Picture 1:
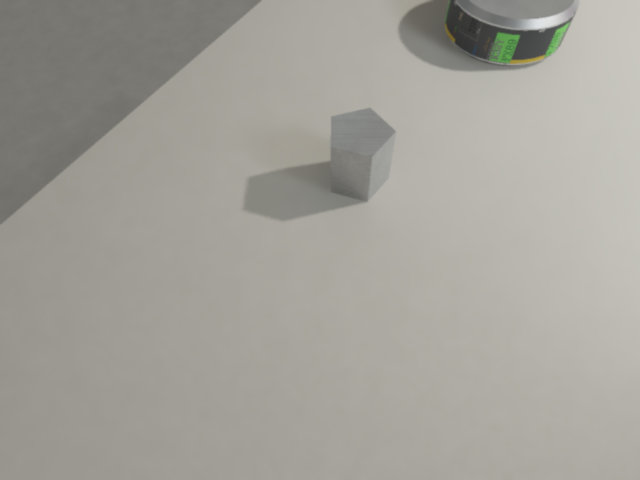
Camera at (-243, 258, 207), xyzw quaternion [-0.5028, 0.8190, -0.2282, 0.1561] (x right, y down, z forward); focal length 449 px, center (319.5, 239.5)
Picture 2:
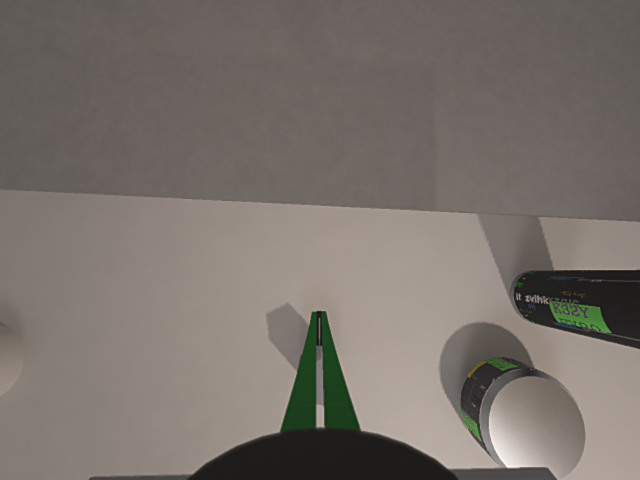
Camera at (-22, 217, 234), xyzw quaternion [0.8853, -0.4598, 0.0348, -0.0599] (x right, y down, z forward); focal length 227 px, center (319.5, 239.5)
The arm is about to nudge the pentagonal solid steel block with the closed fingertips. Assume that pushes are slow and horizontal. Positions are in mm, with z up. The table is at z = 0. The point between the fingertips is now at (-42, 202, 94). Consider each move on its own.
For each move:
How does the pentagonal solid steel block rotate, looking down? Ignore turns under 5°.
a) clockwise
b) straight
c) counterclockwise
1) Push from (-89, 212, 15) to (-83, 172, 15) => a
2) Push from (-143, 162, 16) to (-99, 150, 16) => c
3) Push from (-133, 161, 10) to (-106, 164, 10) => b
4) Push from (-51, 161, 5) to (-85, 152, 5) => a
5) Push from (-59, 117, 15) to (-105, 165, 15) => a
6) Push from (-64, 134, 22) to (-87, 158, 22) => b
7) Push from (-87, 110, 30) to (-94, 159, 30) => b
